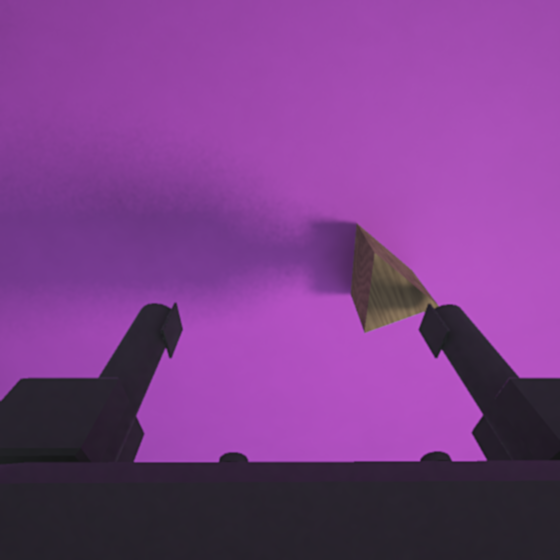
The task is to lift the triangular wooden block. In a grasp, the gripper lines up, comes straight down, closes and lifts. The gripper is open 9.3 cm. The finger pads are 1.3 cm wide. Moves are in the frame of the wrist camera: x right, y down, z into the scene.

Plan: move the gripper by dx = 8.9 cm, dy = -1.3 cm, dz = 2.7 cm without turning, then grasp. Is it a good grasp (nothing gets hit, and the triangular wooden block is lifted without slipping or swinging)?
No.

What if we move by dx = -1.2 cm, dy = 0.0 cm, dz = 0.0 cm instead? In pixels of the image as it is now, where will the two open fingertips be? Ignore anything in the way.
(147, 316) and (390, 316)

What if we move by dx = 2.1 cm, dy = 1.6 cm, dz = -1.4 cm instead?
(228, 369) and (505, 369)

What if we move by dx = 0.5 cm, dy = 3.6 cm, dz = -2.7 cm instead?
(166, 451) and (487, 450)
